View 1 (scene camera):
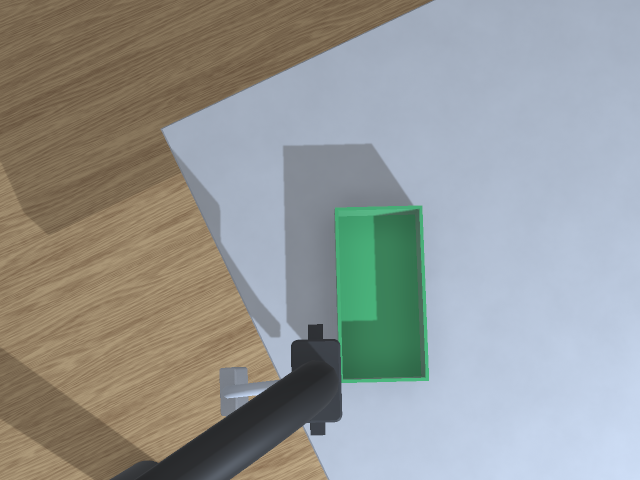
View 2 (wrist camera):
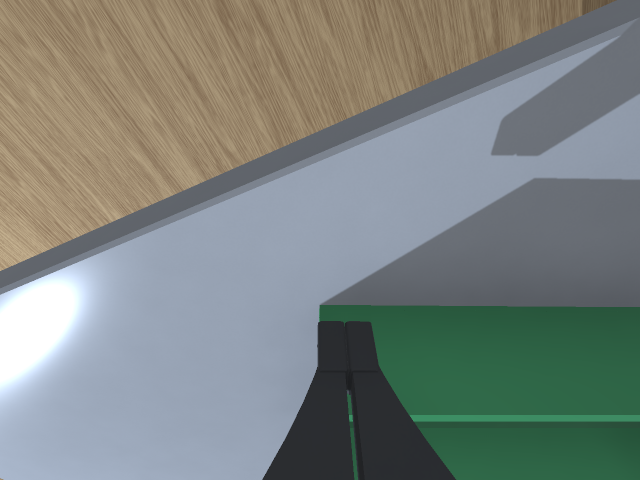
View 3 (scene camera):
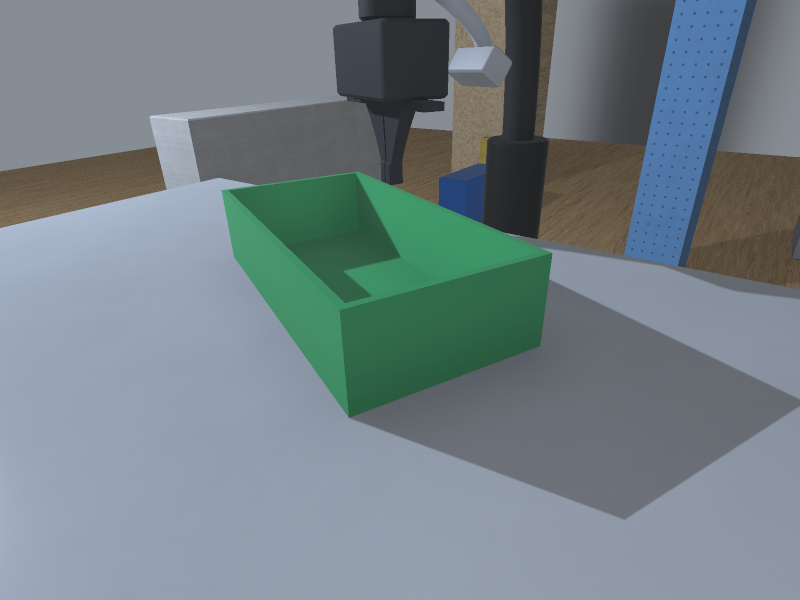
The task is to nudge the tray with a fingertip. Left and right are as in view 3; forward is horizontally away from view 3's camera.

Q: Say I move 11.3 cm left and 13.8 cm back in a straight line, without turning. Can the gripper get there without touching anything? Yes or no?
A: No
